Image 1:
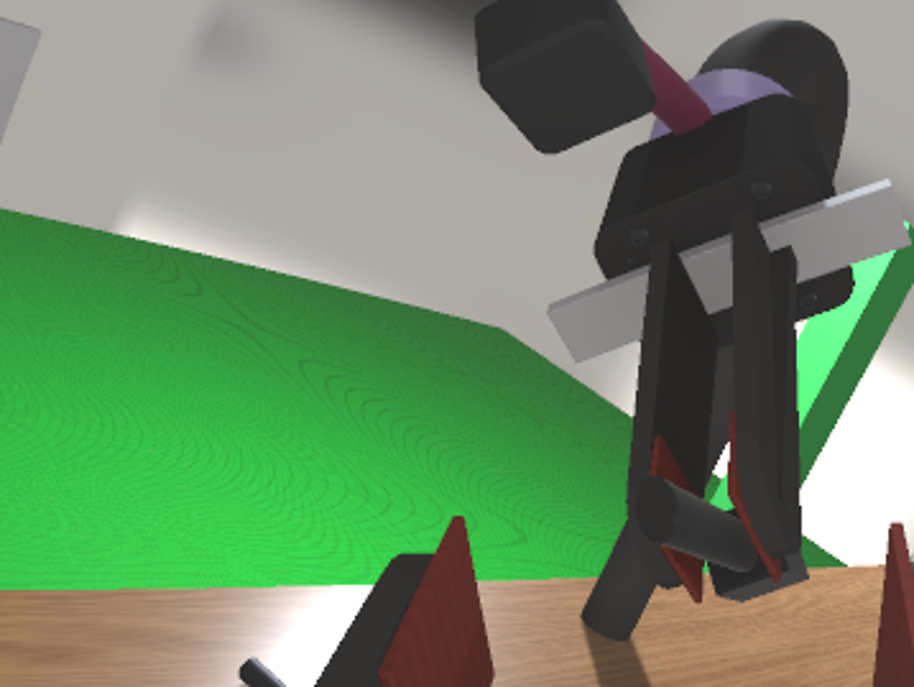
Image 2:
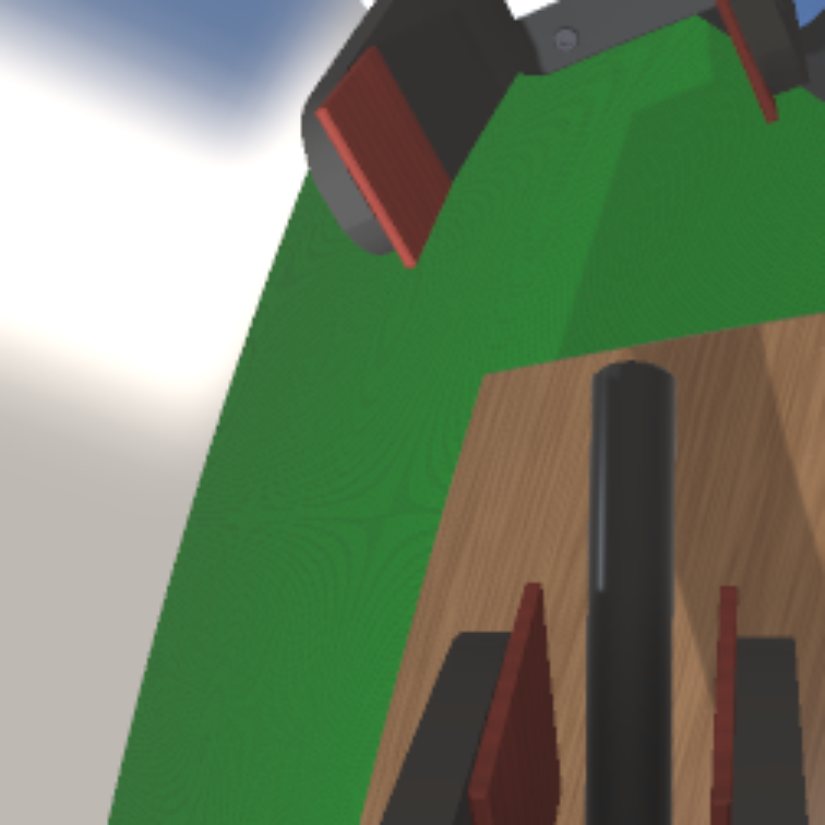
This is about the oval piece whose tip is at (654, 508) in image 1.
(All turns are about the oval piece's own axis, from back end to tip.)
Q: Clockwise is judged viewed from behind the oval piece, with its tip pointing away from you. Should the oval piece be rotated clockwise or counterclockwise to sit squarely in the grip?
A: Counterclockwise
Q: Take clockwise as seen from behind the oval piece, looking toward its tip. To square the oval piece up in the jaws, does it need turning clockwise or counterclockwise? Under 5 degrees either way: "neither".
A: neither
